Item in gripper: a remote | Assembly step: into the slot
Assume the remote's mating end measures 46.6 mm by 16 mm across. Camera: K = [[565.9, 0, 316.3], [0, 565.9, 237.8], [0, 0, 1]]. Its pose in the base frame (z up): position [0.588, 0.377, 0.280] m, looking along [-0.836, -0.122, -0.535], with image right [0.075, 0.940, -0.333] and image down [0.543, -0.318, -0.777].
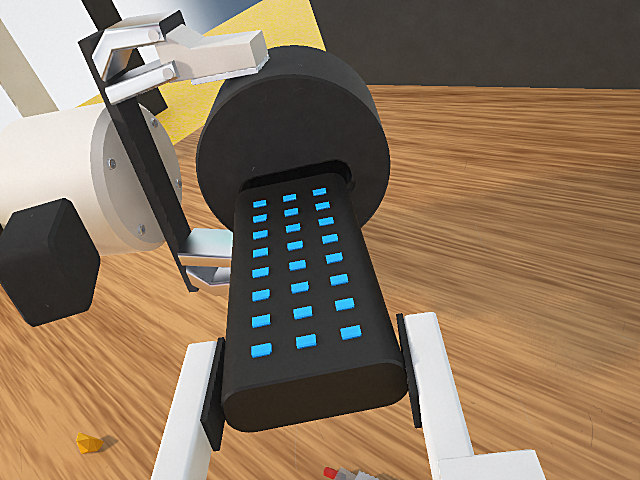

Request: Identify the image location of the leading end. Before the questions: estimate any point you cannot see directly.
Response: (291,197)
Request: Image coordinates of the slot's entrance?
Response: (296,188)
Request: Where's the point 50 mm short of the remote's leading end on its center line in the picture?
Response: (299,261)
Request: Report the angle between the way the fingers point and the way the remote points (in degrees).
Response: 6°
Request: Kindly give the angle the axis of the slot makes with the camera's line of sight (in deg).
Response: 27°
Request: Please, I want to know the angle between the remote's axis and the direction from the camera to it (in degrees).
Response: 26°
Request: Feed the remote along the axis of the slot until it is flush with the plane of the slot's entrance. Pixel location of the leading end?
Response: (291,193)
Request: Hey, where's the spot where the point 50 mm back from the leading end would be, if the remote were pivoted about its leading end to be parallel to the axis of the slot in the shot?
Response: (289,265)
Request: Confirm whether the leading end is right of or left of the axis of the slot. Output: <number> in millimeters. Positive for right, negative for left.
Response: -2.1
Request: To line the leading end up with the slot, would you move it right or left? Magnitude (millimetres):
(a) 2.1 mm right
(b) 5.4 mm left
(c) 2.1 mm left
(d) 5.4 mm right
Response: a
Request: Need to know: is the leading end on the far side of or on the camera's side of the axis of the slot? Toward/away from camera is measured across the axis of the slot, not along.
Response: Far side
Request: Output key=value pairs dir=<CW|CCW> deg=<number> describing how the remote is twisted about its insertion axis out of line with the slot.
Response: dir=CW deg=3
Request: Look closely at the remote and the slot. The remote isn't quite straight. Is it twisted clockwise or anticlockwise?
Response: clockwise
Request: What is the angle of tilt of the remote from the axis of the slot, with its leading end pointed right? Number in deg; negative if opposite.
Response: -4
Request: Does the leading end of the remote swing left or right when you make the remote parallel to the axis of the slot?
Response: Right
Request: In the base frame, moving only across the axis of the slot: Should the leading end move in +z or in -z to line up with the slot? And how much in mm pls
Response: +z, 1.6 mm
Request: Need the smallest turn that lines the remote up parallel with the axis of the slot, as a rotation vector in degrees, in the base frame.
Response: [0, 0, -4]
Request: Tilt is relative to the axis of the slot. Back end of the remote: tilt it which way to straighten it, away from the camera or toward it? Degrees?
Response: Away from the camera, 2°
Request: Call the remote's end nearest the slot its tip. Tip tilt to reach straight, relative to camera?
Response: 2° toward the camera.
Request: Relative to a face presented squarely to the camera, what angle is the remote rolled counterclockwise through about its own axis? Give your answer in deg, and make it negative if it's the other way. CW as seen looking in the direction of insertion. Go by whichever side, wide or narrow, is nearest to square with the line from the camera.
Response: 5
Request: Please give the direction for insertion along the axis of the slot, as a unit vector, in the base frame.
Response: [-1.00, 0.04, -0.04]
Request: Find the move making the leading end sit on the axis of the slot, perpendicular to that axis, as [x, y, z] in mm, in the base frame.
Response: [0.1, 2.9, 1.6]
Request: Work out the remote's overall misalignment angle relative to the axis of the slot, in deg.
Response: 4°
